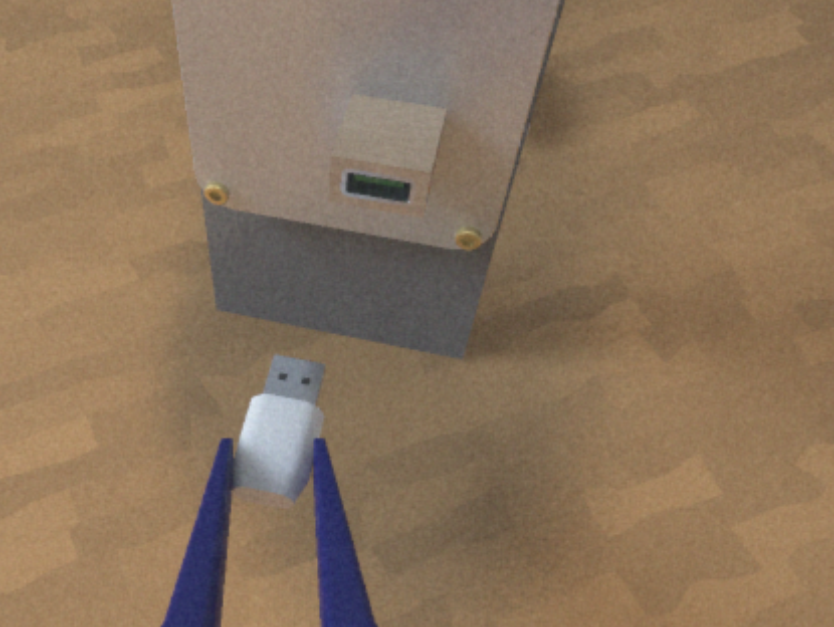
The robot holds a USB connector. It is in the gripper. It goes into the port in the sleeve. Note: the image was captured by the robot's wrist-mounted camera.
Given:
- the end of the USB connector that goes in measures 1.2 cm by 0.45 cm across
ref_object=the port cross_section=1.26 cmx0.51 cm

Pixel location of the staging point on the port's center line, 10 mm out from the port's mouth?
(367, 223)

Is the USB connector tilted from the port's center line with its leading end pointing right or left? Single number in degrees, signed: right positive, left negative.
-2

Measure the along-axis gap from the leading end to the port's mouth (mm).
16.2 mm

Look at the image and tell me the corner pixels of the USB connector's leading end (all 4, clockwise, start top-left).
(274, 353), (326, 363), (325, 374), (274, 364)

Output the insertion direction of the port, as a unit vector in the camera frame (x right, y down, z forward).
[0.26, -0.82, 0.52]

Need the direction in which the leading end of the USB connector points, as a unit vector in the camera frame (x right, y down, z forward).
[0.23, -0.83, 0.51]

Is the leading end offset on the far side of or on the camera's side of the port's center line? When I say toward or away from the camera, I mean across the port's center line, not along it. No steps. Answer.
far side

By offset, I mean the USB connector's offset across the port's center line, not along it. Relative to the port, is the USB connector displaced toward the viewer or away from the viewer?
Away from the viewer

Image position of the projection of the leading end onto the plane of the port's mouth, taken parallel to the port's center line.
(316, 310)

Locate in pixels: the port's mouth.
(377, 187)

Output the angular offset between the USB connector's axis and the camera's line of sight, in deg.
56°

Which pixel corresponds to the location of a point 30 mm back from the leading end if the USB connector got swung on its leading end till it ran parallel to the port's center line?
(264, 477)

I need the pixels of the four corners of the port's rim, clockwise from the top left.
(346, 171), (411, 183), (408, 202), (345, 191)
